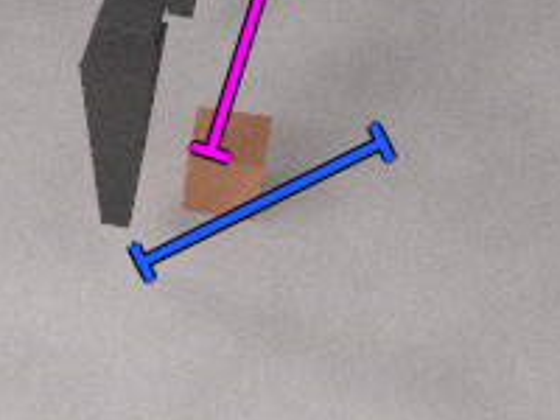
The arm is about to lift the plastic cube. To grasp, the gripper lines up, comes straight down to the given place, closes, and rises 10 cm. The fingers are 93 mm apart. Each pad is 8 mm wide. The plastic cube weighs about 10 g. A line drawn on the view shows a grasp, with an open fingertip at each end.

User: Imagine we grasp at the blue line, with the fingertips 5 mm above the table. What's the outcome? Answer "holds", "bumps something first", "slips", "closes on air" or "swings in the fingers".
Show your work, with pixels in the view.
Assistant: Open fingertips: (142, 262) and (382, 142)
Way in: clear.
The fingers overlap it by 18 mm from their tips.
They meet a corner or a slope.
That's too steep for friction to hold.
Answer: slips
